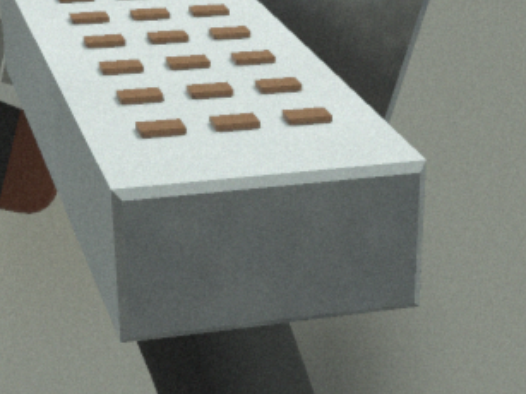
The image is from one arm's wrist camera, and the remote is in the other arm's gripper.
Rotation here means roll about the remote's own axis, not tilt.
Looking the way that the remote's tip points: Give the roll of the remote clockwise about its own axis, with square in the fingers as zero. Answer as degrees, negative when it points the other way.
18
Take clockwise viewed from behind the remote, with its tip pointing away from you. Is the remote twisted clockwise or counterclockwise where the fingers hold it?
clockwise
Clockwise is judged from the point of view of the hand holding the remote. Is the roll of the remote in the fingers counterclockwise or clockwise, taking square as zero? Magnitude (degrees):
clockwise, 18°
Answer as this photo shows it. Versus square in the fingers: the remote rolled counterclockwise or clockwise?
counterclockwise
